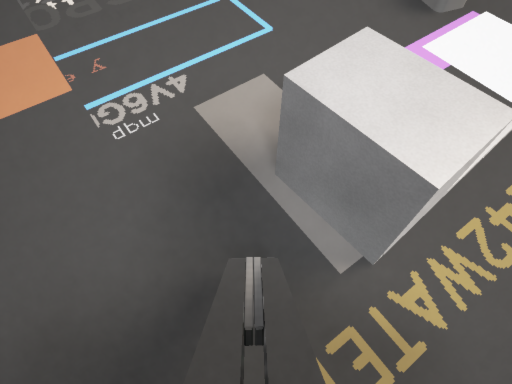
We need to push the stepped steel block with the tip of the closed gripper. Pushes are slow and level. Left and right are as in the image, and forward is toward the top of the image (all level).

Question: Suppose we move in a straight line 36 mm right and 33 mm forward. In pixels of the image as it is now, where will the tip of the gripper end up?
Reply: [353, 176]

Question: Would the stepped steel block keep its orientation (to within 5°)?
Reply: Yes.
